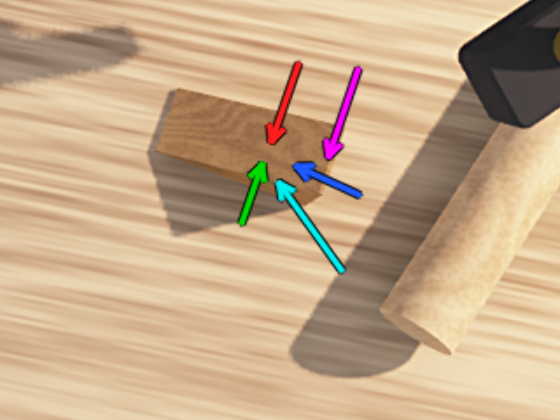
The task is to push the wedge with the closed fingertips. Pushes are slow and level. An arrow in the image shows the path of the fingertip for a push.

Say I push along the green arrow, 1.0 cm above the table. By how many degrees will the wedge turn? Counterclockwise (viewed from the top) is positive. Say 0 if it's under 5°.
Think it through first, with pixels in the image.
The push goes from (241, 222) to (262, 164).
In the image, it goes mostly up.
The center of mass is at (267, 150).
The push's line passes through the center of mass.
Pushing up, through the center of mass, slides it with almost no turn.
Answer: 0
